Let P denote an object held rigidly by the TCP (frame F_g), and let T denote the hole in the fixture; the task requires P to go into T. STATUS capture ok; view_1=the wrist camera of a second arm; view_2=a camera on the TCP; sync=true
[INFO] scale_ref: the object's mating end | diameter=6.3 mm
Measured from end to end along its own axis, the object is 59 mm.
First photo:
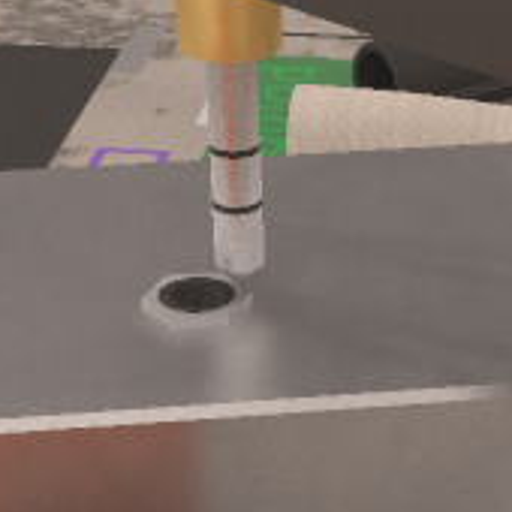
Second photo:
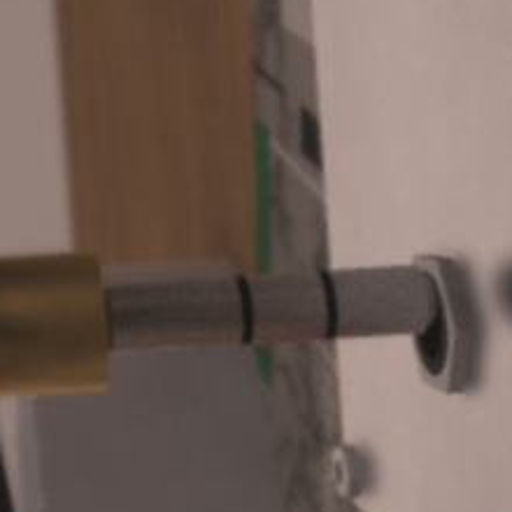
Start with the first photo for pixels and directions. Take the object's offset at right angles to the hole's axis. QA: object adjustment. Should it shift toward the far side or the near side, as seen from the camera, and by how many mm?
Near side, 3 mm
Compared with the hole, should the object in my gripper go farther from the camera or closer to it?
It should go closer to the camera.
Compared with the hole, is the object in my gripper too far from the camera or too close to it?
It's too far from the camera.
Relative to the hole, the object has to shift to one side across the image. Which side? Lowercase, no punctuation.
left
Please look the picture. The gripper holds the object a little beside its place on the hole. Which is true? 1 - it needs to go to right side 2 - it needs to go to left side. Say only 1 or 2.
2
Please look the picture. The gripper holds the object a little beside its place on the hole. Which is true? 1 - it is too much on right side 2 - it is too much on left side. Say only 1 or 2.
1
